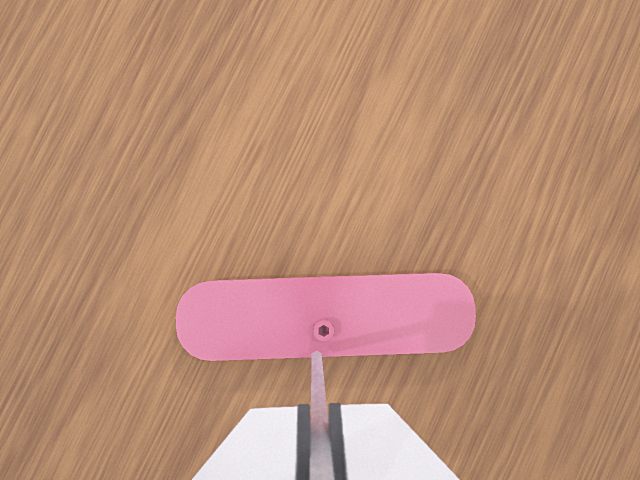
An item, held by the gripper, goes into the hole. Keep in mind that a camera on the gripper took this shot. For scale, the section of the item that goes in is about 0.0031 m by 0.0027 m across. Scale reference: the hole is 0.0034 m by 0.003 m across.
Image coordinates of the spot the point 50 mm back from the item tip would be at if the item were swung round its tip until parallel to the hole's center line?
(318, 419)

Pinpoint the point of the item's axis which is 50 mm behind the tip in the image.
(319, 418)

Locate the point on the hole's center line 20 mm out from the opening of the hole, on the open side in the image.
(325, 343)

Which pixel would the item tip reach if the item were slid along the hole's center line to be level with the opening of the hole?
(316, 353)

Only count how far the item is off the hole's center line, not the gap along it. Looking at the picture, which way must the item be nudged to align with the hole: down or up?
Up

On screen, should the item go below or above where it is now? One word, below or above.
above

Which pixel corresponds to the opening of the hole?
(323, 330)

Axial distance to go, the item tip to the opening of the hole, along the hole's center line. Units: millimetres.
Unclear when looking along the axis: probably 0 to 12 mm. A look from the side would help.

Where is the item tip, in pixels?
(316, 356)
